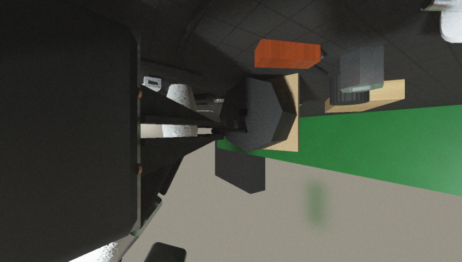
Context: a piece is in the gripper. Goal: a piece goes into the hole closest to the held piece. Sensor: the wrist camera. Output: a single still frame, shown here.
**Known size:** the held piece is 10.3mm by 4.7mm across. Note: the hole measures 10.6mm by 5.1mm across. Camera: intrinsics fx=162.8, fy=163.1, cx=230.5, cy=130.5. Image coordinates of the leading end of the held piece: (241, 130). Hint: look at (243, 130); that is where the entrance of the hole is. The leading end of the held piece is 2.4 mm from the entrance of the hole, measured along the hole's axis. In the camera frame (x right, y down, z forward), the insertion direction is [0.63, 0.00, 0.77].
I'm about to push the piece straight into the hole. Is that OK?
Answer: Yes. It's lined up and straight, so guide it straight in.
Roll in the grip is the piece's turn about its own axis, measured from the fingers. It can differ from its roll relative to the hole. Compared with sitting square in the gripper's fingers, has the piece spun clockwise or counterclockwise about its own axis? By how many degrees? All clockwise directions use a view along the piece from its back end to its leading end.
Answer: Can't tell exactly from this view: probably between 7 degrees clockwise and 21 degrees counterclockwise. A closer look or another angle would help.
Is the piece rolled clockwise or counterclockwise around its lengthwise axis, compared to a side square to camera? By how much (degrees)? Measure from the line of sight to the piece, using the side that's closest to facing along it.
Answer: Can't tell exactly from this view: somewhere between 7 degrees clockwise and 21 degrees counterclockwise. I'd look again from closer, or from another side.
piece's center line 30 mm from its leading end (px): (221, 130)
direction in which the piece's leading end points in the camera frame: [0.63, 0.00, 0.77]
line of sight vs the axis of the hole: 35 degrees
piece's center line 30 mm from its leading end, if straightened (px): (221, 130)
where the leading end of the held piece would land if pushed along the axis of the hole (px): (243, 130)
